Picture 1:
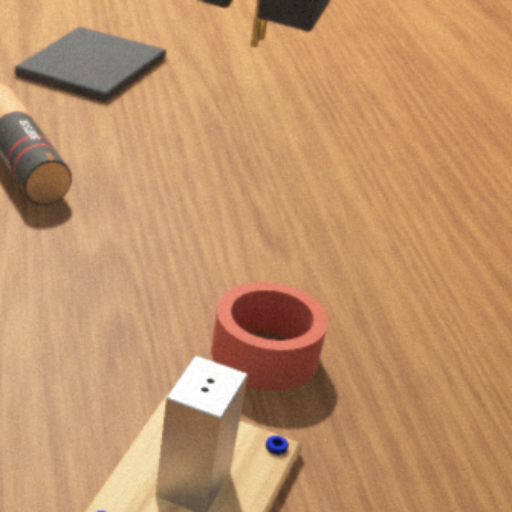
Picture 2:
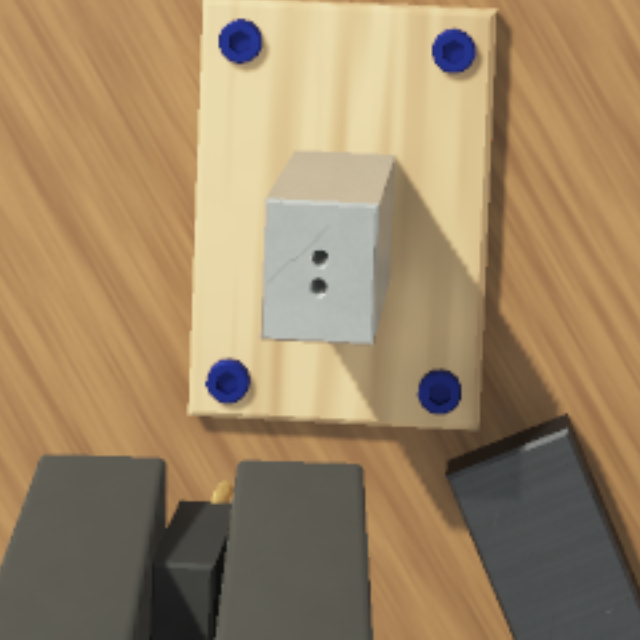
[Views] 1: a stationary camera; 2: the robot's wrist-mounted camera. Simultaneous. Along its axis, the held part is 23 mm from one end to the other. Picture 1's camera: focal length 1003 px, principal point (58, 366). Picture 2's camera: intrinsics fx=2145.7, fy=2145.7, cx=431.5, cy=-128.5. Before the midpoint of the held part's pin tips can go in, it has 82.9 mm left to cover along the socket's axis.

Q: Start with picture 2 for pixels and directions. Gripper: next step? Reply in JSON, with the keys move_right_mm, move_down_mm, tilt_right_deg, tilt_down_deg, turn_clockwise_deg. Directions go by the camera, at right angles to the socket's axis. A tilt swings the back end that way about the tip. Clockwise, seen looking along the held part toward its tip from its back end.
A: {"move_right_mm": 0.1, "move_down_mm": -0.2, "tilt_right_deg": 0, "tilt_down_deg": 0, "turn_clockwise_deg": 0}
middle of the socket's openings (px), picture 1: (207, 385)
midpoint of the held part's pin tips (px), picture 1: (257, 42)
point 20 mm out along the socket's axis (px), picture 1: (217, 317)
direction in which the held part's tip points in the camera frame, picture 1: [-0.01, 0.75, 0.66]
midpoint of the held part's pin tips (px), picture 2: (224, 510)
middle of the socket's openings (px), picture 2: (319, 272)
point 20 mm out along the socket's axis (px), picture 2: (302, 314)
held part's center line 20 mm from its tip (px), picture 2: (186, 606)
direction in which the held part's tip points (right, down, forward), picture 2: [0.04, -0.04, 1.00]
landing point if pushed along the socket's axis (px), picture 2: (318, 274)
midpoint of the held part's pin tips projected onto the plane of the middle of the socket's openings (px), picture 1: (206, 385)
